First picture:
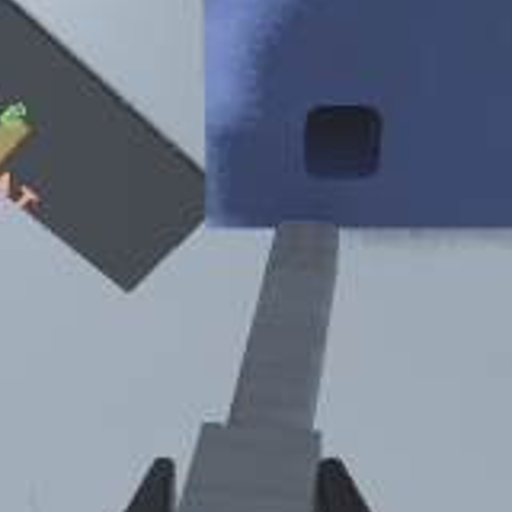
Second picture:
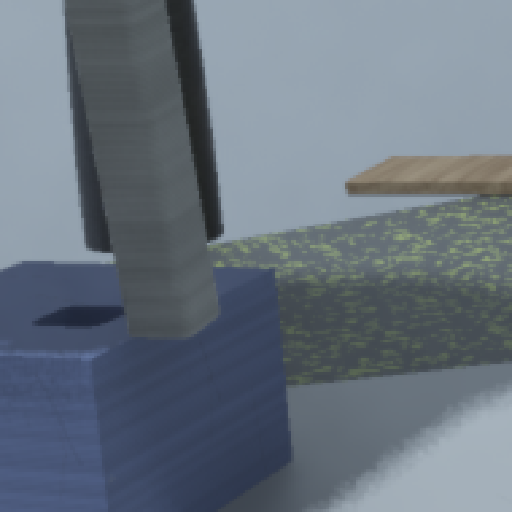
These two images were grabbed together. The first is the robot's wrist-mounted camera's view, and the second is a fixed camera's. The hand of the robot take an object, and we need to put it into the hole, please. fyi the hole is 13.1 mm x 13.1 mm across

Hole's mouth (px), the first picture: [342, 143]
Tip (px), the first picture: [306, 250]
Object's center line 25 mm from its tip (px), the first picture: [292, 321]
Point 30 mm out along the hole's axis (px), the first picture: [355, 222]
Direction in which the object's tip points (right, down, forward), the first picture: [0.13, -0.61, 0.78]
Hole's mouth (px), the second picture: [82, 316]
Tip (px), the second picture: [174, 323]
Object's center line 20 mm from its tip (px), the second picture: [151, 199]
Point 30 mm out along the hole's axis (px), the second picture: [60, 127]
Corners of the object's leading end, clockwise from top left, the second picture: [123, 336], [160, 308], [225, 310], [189, 339]
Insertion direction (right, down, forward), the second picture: [0.06, 0.96, 0.27]
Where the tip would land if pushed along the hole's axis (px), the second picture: [175, 329]
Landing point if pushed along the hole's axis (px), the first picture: [306, 247]

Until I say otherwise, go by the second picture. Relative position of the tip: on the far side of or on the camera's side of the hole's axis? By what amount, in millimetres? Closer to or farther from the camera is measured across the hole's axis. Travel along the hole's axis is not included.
15.3 mm to the camera's side

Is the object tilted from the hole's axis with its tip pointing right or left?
Right

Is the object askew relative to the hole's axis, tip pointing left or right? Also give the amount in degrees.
4 degrees right

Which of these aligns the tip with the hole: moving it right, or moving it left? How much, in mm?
13.8 mm left

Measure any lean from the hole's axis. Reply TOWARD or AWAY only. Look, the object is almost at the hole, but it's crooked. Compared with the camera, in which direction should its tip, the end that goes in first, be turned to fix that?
TOWARD

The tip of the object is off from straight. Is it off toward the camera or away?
away

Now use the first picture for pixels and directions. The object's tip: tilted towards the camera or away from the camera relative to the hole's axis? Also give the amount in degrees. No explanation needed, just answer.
1 degree away

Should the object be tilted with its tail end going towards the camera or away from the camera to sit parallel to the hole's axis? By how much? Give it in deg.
1 degree away
